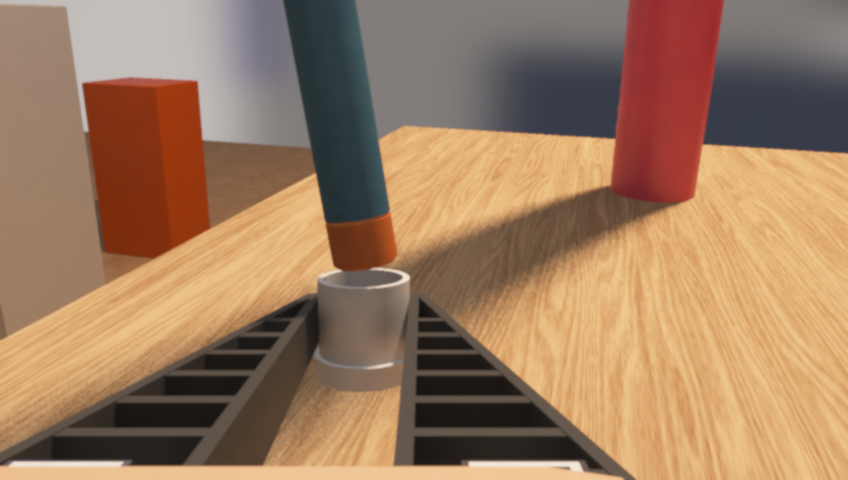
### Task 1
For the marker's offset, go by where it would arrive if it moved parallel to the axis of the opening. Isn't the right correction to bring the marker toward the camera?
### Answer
No
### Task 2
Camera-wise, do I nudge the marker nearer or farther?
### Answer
farther
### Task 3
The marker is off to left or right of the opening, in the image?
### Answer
Right
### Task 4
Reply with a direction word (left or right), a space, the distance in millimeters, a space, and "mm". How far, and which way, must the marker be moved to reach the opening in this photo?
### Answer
left 0.7 mm
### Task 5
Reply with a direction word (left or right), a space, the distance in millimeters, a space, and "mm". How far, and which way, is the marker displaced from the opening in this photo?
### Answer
right 0.7 mm
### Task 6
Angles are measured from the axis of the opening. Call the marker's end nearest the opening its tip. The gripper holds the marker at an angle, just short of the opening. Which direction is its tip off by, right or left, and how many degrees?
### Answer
Right, 9 degrees
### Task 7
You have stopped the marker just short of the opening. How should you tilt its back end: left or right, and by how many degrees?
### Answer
Right, 9°
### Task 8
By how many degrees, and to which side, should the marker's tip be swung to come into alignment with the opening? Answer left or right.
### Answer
9 degrees, left
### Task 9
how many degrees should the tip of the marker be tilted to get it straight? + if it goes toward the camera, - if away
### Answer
+3°
